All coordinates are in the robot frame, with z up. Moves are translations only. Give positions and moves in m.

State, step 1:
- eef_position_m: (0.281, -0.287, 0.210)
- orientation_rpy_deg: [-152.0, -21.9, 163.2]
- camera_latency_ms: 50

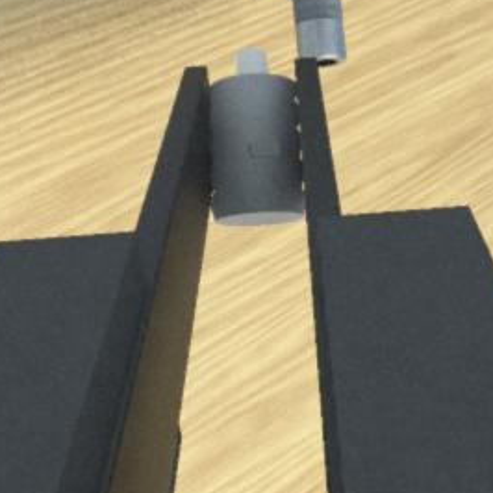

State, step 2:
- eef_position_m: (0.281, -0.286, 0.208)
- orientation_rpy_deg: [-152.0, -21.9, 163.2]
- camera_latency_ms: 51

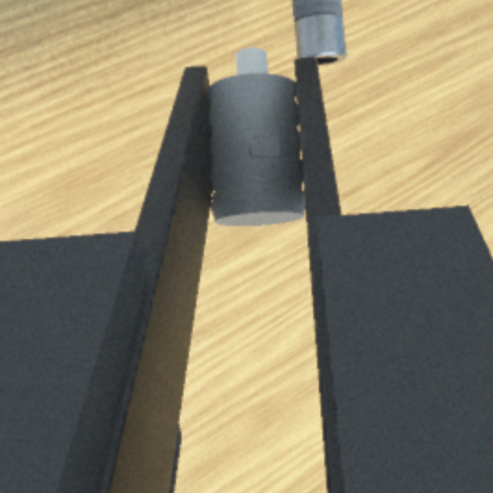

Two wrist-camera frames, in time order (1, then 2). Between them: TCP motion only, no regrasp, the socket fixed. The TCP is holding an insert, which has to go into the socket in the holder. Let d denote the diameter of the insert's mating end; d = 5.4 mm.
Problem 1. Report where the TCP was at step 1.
(0.281, -0.287, 0.210)
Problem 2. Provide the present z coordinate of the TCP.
0.208
